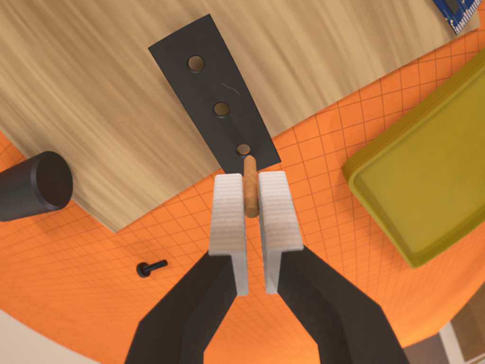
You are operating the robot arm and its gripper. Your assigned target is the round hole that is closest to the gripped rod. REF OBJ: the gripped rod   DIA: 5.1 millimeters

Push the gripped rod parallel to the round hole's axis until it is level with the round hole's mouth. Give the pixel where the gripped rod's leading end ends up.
(249, 157)
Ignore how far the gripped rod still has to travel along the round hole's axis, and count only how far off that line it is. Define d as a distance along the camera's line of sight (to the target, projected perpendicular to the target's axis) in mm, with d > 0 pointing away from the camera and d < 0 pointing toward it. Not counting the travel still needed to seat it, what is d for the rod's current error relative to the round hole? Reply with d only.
3.5
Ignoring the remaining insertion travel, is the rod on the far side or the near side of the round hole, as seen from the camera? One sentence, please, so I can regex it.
It is on the far side.
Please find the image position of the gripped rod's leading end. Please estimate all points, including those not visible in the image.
(249, 157)
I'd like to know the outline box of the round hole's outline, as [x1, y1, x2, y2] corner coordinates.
[236, 144, 250, 156]
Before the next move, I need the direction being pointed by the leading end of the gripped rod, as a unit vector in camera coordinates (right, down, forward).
[0.00, -0.64, 0.77]
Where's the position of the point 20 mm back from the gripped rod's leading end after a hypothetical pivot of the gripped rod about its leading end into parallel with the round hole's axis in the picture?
(252, 187)
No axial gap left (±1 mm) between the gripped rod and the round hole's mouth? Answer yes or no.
yes
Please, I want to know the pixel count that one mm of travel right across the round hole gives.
2.4
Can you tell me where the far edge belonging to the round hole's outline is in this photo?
(244, 156)
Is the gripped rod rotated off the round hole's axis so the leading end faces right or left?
right
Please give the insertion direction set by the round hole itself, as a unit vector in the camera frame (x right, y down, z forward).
[-0.03, -0.62, 0.78]
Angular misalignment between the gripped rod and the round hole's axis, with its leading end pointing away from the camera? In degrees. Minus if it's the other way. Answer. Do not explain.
-1
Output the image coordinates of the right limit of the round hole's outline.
(250, 150)
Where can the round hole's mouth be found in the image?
(243, 150)
